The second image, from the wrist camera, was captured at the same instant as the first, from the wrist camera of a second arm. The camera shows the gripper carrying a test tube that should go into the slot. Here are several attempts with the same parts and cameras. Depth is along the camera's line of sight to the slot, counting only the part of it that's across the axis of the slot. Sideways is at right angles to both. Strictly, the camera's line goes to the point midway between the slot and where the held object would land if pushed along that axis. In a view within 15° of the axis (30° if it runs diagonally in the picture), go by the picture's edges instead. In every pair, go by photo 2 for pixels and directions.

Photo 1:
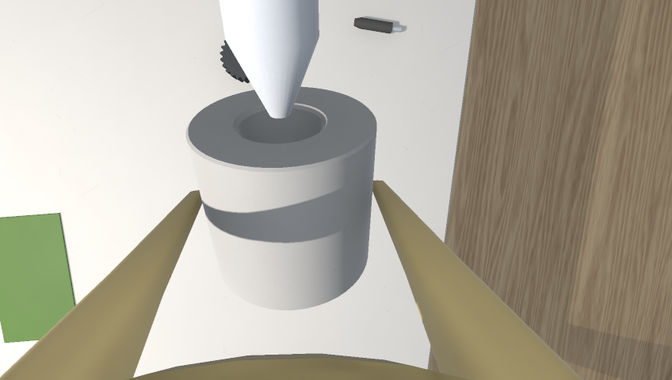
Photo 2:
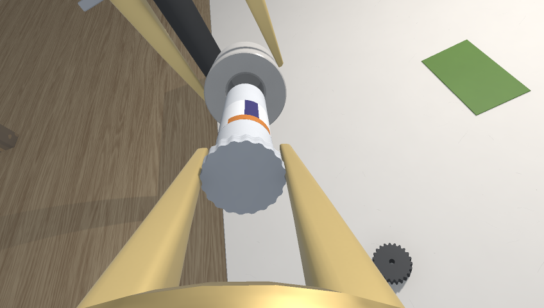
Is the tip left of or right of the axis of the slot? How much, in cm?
0.00 cm

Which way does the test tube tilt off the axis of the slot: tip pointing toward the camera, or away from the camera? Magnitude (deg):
0°

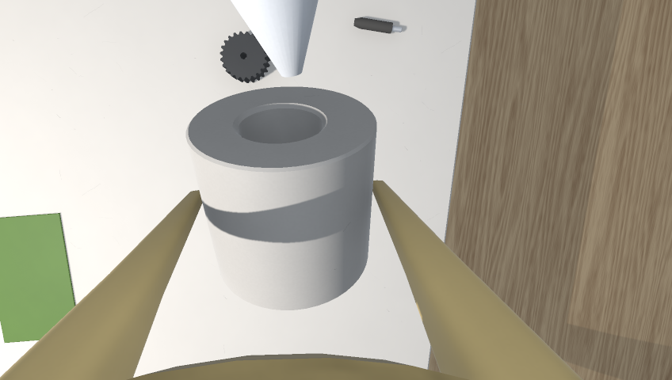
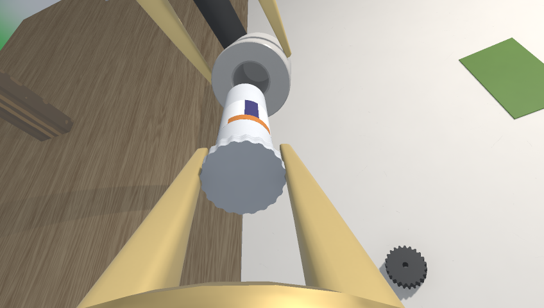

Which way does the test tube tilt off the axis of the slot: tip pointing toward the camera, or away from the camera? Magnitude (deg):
Away, 4°

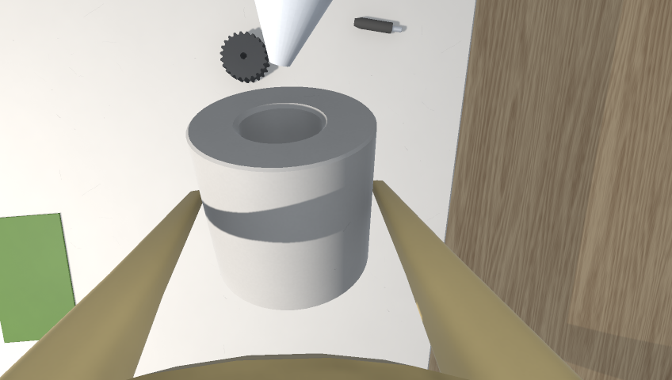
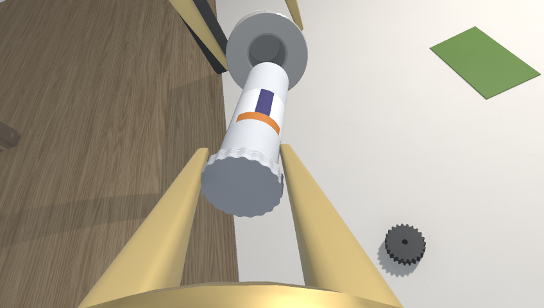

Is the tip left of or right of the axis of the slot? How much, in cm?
Right, 0.20 cm

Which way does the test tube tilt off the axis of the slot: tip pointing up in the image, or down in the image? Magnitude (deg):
Up, 12°

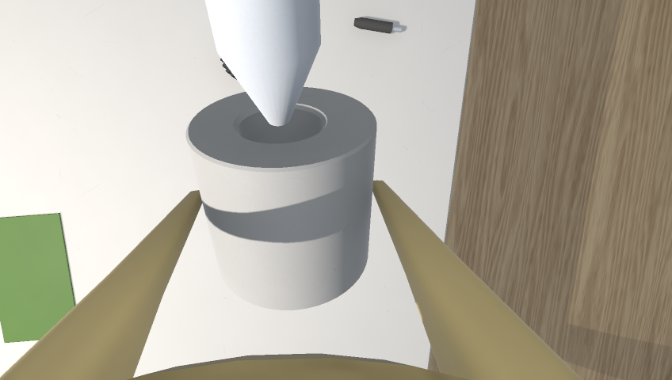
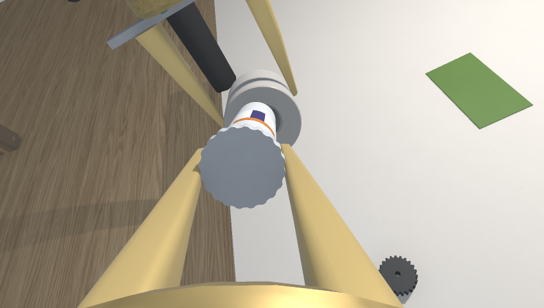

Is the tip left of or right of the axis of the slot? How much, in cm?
Left, 0.33 cm

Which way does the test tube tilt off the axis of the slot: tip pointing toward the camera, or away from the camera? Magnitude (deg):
Away, 10°

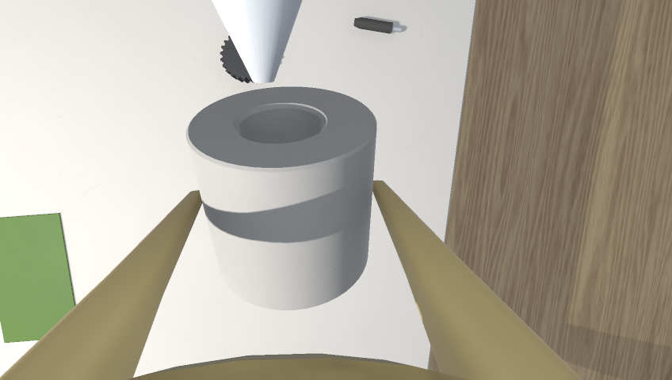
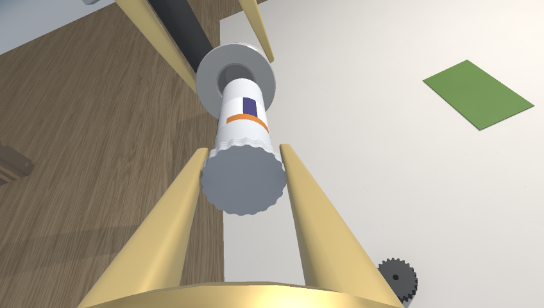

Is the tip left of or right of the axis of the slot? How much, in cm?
Right, 0.53 cm

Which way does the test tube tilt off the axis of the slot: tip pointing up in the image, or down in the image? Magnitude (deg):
Up, 9°

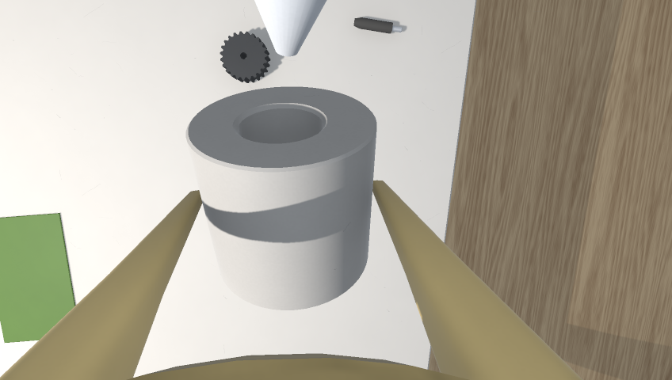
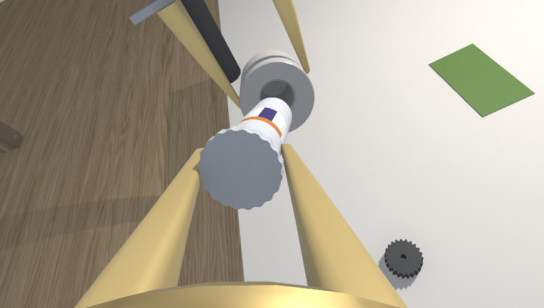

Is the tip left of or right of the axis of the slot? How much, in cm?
Left, 0.31 cm

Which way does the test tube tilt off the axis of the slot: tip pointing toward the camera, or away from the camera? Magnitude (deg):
Away, 10°
